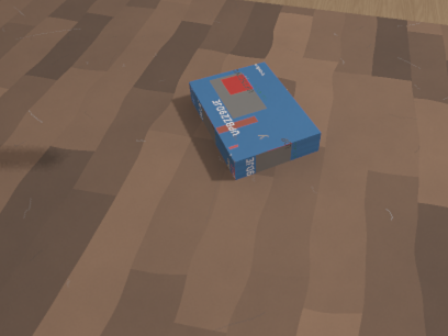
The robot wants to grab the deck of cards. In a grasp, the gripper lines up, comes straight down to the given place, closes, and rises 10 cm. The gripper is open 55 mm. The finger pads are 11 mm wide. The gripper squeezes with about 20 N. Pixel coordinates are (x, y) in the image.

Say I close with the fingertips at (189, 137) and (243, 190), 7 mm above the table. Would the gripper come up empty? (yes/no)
yes
